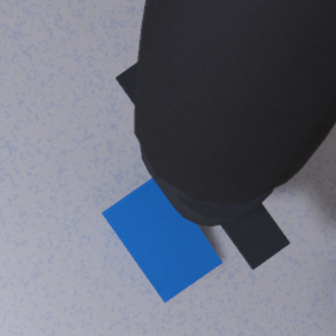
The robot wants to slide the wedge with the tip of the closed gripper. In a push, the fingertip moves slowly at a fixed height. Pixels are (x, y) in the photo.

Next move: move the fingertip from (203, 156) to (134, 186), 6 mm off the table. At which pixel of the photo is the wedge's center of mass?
(155, 227)

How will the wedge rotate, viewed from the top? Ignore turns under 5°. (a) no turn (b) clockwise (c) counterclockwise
c
